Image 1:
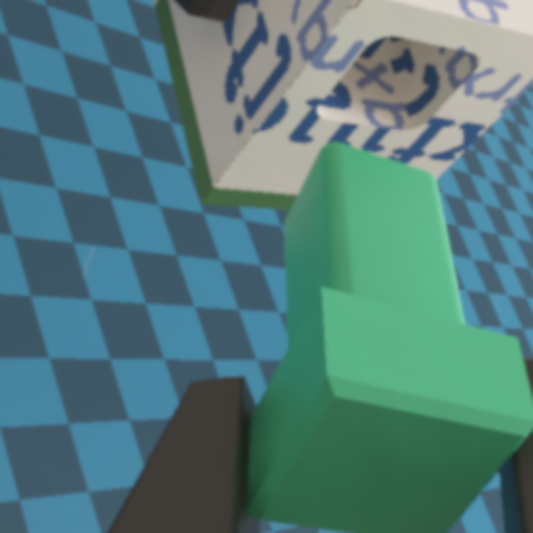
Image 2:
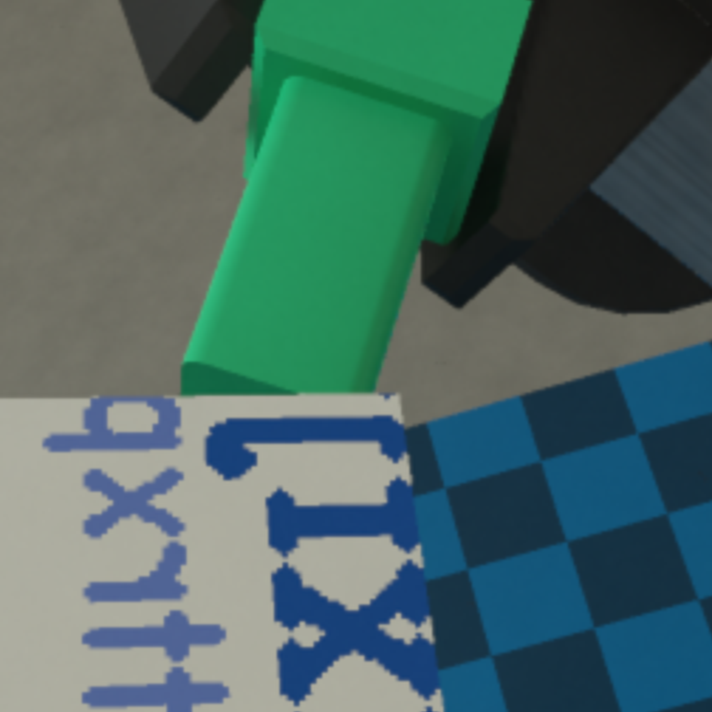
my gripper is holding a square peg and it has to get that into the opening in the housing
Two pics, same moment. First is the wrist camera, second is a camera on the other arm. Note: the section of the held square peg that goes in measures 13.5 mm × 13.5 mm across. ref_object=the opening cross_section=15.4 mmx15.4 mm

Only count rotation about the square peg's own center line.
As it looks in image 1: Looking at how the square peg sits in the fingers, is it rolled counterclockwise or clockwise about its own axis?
Clockwise
